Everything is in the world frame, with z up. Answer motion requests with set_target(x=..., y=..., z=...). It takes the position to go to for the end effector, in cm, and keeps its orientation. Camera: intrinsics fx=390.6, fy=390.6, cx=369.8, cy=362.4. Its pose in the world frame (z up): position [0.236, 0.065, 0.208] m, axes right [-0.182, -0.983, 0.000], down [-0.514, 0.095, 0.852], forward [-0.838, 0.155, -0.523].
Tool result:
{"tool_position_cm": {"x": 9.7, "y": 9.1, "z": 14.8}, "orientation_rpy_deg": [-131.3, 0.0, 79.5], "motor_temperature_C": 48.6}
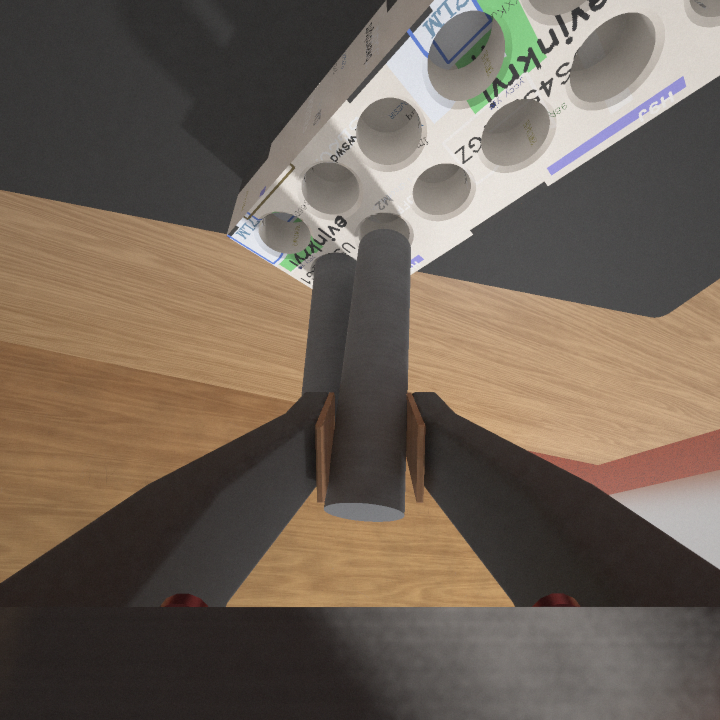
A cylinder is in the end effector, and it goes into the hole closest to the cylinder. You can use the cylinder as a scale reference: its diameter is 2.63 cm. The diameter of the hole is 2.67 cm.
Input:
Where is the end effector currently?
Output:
{"x": 9.7, "y": 9.1, "z": 14.8}
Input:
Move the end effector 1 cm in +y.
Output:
set_target(x=9.7, y=10.1, z=14.8)
